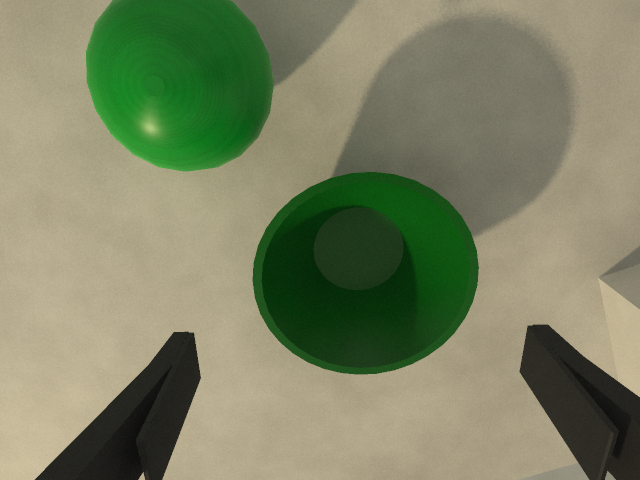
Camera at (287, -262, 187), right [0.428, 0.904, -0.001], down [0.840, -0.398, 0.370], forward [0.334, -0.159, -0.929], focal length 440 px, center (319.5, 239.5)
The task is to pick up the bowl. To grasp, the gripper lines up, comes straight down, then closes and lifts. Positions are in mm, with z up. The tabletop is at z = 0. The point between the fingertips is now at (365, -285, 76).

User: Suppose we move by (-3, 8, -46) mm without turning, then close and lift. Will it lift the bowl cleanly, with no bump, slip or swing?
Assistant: Yes.

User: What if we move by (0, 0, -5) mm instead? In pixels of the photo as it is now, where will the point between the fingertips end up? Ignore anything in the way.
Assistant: (358, 342)

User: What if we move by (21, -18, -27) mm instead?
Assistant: (333, 365)

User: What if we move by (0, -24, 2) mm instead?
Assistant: (289, 384)

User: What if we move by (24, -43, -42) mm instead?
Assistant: (281, 370)

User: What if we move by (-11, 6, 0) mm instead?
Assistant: (362, 315)

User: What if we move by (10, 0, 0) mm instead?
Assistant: (373, 377)

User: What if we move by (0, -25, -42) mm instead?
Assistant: (294, 309)

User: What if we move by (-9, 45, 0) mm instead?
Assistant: (497, 270)
